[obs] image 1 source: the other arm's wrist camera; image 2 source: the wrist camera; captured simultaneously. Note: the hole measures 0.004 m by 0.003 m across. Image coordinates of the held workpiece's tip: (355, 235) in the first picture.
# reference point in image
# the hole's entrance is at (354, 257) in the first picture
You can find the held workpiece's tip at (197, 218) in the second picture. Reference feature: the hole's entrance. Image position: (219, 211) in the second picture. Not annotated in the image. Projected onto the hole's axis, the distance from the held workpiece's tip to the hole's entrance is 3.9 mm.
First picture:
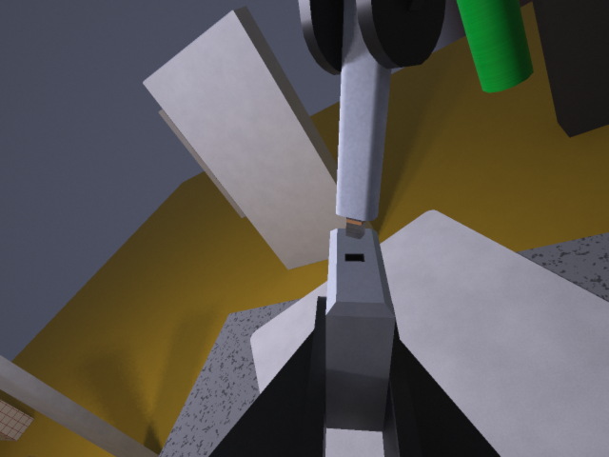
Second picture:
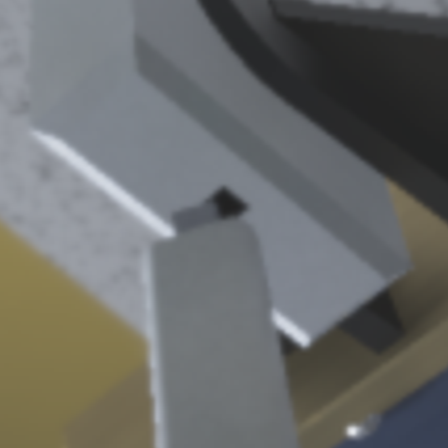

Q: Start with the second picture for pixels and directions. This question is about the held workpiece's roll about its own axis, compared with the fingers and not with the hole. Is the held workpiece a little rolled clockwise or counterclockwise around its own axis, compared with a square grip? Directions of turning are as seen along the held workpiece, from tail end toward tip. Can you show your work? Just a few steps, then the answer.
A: Across its tip, its midline runs from (177, 224) to (218, 211)
Square in the fingers, that would run from (175, 218) to (219, 217)
So it's rolled about 20° counterclockwise
=> counterclockwise
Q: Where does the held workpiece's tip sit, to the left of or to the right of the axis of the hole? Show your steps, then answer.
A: Tip at (197, 218), hole at (219, 211)
Gap along the axis ≈ 3.9 mm
Pushed straight in, it lands at (194, 190)
Its miss has a component of 21.9 px left
Scale that way ≈ 12.02 px/mm
Offset = 21.9 / 12.02 = 1.8 mm
=> left
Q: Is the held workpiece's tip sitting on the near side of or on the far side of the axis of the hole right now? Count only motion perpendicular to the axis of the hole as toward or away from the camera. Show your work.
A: The second picture: tip at (197, 218), hole at (219, 211)
The first picture: tip at (355, 235), hole at (354, 257)
Let g be the gap along the axis, d the offset away from the second picture's camera, and s the offset to the right in the second picture
s ≈ -1.8 mm
In the second picture it looks 0.3 mm out along the axis: 0.59 g + 0.81 d + 0.01 s = 0.3
In the first picture it looks 5.0 mm out along the axis: 0.86 g - 0.43 d - 0.29 s = 5.0
Solving: g = 4.0 mm, d = -2.5 mm
=> near side
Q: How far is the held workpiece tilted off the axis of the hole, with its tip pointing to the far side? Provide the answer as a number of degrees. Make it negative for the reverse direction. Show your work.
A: If it were straight, the held workpiece would be seen about 37° from end-on
It's seen about 34° from end-on
Its tail end leans 37 - 34 = 3° to the near side, so its tip points to the far side
=> 3
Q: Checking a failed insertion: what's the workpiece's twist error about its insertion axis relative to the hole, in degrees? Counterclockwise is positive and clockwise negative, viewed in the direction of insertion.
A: -25°
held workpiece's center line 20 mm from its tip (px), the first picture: (360, 147)
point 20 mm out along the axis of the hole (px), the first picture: (358, 171)
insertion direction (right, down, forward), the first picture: [0.03, 0.90, 0.44]
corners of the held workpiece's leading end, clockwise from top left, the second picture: (171, 212), (213, 198), (223, 224), (182, 237)
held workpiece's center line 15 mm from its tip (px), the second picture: (213, 334)
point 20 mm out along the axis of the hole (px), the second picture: (243, 373)
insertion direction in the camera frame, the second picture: [0.01, -0.55, 0.83]
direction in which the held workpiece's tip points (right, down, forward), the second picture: [0.02, -0.52, 0.85]
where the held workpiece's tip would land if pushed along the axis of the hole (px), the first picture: (354, 250)
